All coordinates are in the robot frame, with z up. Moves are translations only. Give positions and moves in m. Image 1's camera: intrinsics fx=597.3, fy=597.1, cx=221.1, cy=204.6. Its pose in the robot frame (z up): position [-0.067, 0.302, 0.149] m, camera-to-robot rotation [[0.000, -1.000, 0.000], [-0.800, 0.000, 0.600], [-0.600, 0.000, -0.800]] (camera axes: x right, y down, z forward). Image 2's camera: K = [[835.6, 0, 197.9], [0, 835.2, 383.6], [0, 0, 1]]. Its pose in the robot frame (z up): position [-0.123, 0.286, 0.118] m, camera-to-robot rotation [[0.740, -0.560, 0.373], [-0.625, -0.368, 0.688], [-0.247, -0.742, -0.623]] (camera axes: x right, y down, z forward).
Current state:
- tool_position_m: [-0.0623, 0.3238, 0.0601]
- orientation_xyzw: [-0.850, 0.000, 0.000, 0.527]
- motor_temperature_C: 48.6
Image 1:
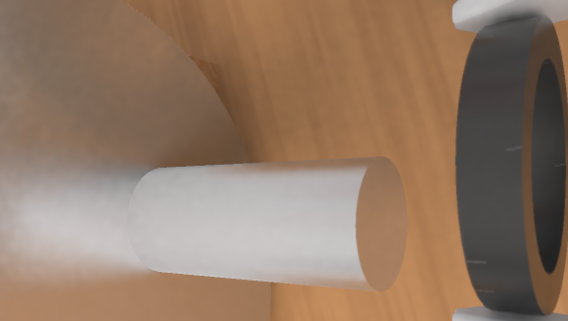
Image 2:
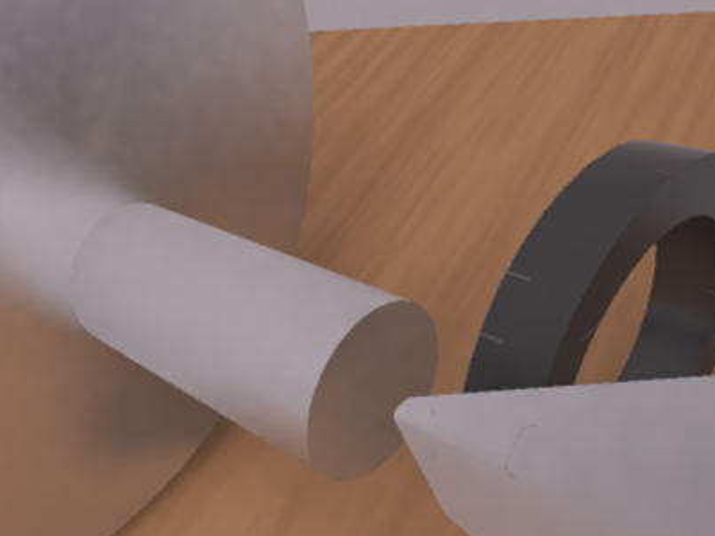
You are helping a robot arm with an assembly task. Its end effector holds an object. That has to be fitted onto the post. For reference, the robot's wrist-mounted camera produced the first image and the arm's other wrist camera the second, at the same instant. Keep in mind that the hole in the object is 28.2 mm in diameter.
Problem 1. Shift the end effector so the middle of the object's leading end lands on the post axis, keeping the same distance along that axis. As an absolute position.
[-0.0706, 0.3238, 0.0488]

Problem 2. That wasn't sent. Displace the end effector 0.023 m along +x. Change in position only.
[0.0230, 0.0000, 0.0000]
